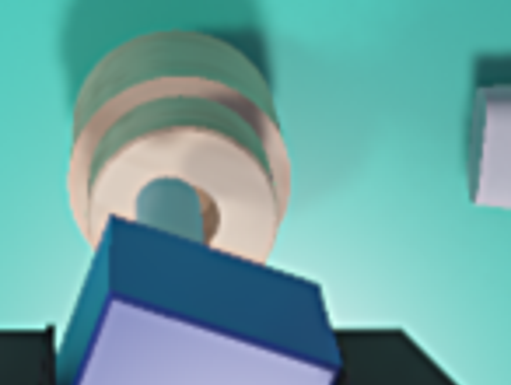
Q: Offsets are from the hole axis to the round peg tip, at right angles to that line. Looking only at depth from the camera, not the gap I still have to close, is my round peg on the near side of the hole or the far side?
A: It's on the near side.

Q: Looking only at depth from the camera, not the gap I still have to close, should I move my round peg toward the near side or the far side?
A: Toward the far side.

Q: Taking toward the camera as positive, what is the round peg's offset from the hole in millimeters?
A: 5.0 mm

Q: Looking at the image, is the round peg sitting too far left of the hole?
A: Yes

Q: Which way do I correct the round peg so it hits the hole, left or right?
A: right

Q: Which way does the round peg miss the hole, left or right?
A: left
